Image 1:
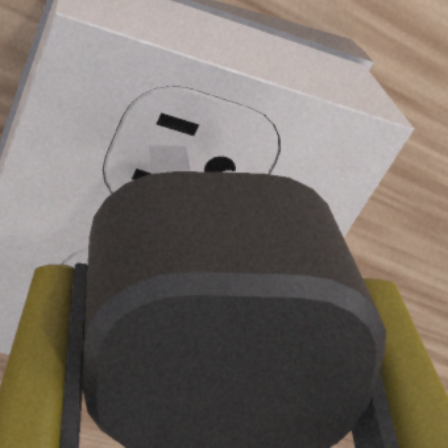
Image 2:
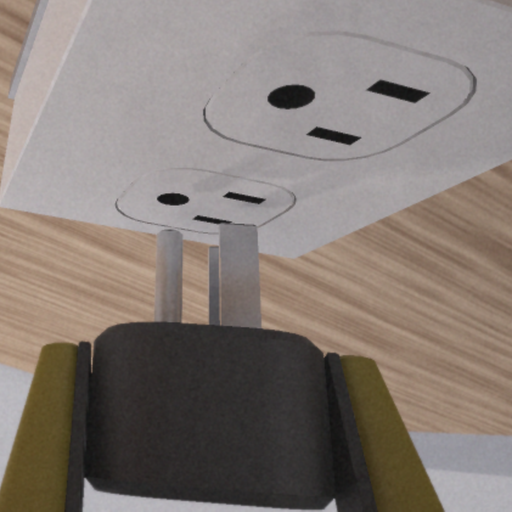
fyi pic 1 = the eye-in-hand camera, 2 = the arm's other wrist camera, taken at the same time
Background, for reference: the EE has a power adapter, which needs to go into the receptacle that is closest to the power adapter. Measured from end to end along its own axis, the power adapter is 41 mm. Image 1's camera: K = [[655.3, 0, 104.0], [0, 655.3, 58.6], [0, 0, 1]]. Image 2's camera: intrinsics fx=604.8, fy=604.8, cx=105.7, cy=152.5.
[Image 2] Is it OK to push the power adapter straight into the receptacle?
Not yet. Roll the power adapter 18° clockwise, as seen from its rear end. Then guide it straight in.
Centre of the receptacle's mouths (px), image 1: (190, 160)
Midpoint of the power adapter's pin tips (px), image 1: (194, 179)
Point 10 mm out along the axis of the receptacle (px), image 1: (196, 193)
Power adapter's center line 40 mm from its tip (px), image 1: (231, 375)
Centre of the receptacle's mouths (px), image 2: (202, 205)
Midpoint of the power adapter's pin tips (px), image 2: (202, 234)
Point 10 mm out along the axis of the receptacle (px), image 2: (202, 257)
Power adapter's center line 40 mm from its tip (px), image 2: (202, 486)
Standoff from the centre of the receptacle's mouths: 5.8 mm
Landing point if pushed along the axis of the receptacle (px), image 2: (202, 205)
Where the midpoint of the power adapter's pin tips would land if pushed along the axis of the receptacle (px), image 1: (190, 160)
